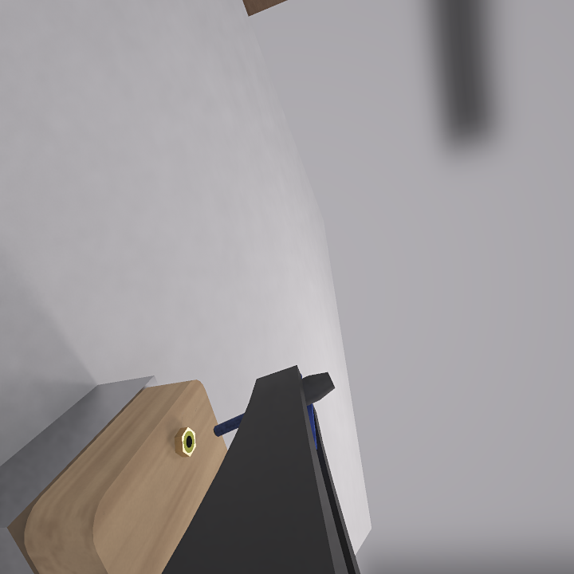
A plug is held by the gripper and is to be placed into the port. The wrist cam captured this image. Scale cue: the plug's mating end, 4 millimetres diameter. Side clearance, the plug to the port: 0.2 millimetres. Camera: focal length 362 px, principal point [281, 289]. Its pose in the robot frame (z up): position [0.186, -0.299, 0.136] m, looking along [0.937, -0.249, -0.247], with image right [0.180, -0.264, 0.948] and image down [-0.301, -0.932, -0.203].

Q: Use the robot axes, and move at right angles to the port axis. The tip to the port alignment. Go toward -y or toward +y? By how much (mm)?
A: 2.7 mm -y
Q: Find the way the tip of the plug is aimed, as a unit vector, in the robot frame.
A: [-0.26, -0.16, -0.95]
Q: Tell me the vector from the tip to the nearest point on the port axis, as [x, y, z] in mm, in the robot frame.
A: [-0.2, -2.7, 0.0]
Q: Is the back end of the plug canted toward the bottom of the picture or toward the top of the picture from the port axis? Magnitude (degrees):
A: 16.2 deg up
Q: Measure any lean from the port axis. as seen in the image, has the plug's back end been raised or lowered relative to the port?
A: it's been raised.
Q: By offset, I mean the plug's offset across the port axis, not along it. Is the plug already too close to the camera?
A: Yes
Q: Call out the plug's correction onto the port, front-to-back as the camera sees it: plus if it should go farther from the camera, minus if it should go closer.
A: +1.4 mm
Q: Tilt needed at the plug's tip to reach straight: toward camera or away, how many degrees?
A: Away, 6.8°
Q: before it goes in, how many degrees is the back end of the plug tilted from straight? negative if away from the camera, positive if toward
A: -6.8°
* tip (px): [215, 432]
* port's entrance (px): [189, 441]
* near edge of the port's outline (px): [185, 442]
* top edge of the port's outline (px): [188, 435]
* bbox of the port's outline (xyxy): [185, 435, 192, 447]
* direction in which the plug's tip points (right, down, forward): [-0.91, 0.42, 0.03]
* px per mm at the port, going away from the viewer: 1.4
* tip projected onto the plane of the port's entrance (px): [186, 435]
